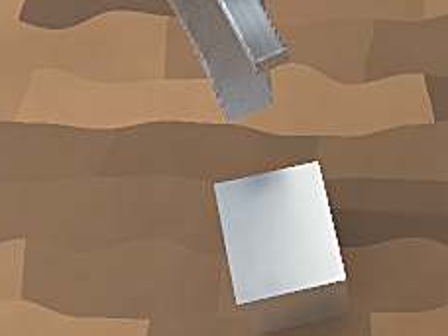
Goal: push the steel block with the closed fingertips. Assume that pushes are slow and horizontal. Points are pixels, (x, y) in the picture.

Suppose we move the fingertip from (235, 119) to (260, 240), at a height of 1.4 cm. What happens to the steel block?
It slides, and turns counterclockwise by about 20° (seen from above).
